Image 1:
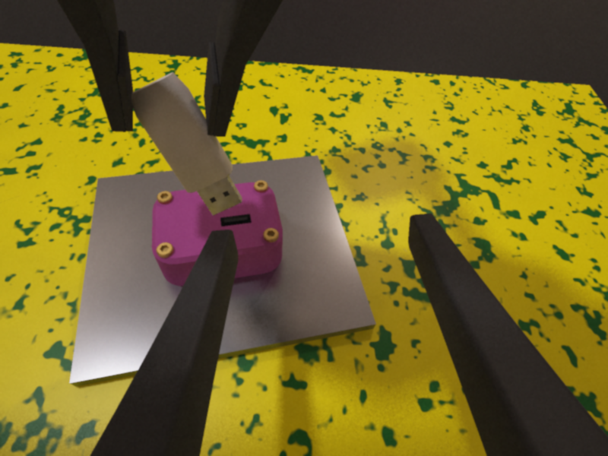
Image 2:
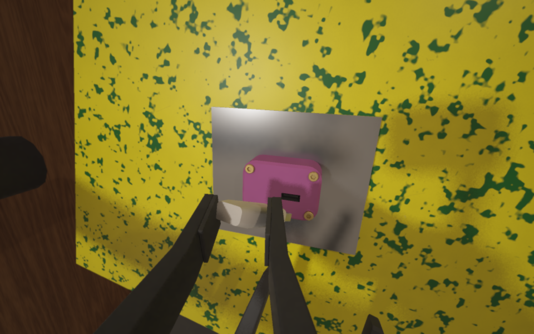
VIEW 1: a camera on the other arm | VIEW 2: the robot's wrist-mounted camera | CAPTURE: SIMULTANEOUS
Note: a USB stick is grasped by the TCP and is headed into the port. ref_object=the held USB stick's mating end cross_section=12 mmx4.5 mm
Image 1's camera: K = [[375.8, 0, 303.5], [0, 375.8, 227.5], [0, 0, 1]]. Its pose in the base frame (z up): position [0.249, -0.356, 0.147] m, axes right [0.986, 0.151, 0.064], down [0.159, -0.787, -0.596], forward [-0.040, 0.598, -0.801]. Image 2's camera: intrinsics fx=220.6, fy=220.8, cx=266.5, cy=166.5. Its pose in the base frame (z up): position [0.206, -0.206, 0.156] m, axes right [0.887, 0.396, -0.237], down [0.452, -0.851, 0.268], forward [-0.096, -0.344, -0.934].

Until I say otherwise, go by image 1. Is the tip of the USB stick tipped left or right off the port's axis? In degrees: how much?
right, 21°
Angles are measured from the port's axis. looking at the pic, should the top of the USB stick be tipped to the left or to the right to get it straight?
right
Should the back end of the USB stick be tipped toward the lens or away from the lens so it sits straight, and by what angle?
Toward the lens, 25°
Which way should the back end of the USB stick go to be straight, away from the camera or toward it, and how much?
Toward the camera, 25 degrees.
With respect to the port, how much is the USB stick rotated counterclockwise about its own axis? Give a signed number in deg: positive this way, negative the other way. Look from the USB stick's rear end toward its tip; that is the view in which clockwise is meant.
0
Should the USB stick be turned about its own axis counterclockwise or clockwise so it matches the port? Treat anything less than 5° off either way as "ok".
ok
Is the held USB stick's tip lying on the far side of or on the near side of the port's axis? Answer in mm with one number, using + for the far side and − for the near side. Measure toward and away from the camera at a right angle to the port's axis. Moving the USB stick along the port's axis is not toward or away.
-5.0
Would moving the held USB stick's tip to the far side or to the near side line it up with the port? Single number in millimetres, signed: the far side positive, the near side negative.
5.0
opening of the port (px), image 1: (235, 220)
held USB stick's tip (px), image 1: (227, 206)
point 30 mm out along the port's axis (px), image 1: (228, 167)
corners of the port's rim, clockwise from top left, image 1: (220, 217), (250, 213), (251, 222), (221, 226)
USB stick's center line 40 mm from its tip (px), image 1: (164, 105)
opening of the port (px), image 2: (290, 197)
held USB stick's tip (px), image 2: (282, 214)
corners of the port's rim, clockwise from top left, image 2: (281, 192), (300, 195), (299, 202), (280, 199)
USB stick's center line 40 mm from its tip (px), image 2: (238, 213)
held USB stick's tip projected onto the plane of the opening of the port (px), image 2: (286, 203)
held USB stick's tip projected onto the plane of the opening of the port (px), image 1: (231, 230)
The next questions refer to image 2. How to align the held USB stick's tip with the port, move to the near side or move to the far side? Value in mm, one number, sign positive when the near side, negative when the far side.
5.4
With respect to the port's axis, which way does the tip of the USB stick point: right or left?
right
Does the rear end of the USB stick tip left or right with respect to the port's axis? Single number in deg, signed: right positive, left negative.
-27
